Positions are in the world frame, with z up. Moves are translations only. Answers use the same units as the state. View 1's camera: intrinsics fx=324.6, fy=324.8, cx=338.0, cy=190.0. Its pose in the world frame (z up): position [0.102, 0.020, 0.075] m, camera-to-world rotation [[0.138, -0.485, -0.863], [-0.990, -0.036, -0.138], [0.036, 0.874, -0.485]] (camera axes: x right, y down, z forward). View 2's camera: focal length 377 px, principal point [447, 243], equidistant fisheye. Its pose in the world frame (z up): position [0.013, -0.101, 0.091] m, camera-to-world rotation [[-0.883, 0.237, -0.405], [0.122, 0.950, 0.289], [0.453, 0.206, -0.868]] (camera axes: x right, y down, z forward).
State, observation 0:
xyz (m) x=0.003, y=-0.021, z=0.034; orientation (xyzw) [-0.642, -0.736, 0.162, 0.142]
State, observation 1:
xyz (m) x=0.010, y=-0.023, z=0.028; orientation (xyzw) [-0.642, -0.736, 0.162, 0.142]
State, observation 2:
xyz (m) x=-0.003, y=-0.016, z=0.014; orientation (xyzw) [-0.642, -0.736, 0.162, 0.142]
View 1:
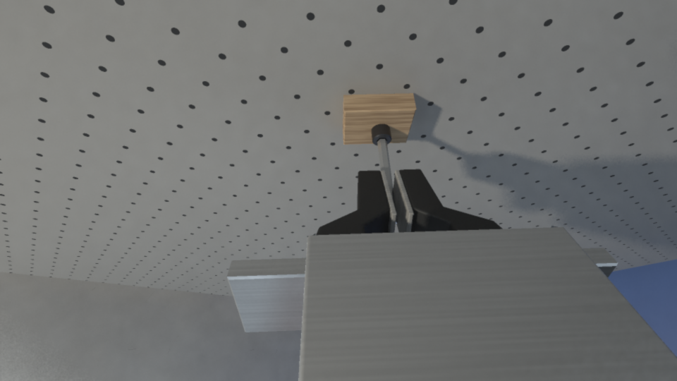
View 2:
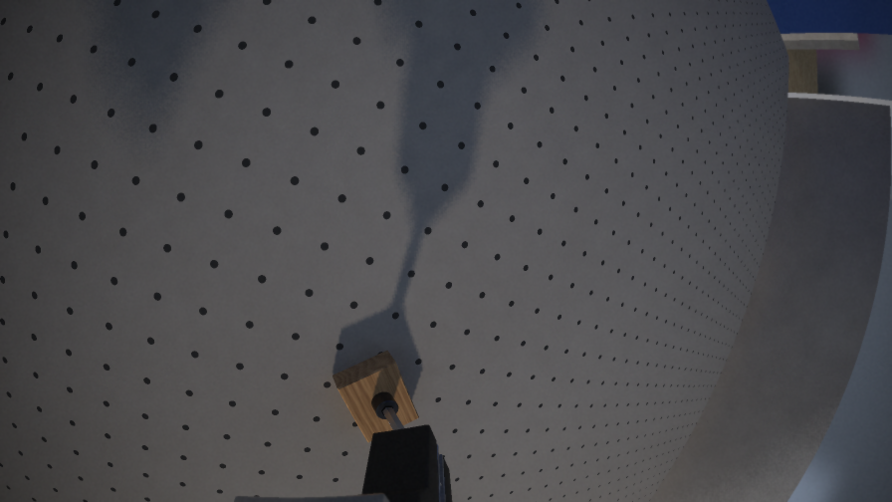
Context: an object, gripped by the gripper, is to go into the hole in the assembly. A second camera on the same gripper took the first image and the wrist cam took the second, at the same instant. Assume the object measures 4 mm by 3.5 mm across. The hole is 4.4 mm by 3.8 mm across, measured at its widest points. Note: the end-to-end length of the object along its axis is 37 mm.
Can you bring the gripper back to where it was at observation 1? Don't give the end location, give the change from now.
x=0.013, y=-0.007, z=0.014

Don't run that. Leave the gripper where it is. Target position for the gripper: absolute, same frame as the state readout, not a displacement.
x=-0.003, y=-0.016, z=0.014

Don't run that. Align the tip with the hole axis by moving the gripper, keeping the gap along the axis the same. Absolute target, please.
x=-0.003, y=-0.016, z=0.014
